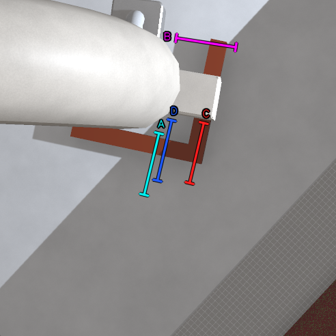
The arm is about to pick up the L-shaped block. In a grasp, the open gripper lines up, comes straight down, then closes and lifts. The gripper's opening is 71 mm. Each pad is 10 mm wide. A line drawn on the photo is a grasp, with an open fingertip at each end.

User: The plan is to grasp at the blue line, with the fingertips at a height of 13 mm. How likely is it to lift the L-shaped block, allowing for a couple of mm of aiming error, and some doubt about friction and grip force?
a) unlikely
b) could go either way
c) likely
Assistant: c
